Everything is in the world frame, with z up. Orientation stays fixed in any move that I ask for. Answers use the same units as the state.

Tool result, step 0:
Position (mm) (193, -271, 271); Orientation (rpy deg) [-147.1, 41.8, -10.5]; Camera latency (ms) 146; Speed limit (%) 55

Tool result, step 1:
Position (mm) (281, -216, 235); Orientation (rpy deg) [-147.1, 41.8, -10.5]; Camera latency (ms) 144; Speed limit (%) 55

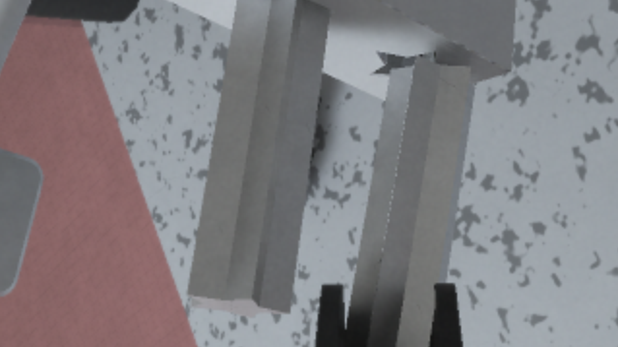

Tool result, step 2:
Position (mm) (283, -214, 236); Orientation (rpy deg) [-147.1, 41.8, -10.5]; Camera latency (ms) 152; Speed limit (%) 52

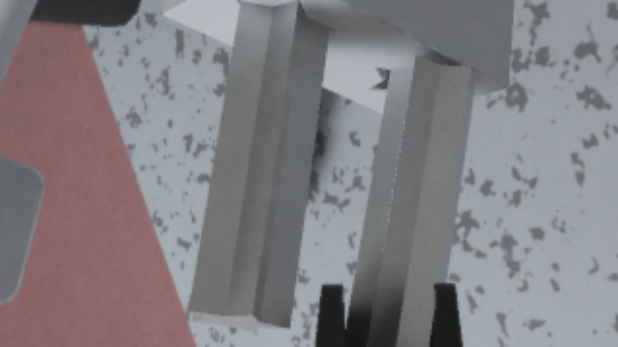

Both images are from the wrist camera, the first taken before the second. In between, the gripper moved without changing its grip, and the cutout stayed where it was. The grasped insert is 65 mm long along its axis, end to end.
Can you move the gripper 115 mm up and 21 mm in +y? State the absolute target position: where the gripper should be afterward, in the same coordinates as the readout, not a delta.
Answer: (283, -193, 351)

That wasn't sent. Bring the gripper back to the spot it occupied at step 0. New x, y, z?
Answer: (193, -271, 271)
